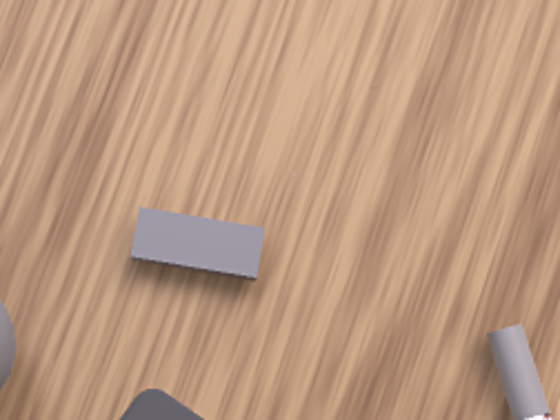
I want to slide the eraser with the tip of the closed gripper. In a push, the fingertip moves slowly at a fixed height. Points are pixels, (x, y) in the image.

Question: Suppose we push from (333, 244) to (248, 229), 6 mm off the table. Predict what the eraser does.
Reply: It slides, and turns counterclockwise by about 10° (seen from above).
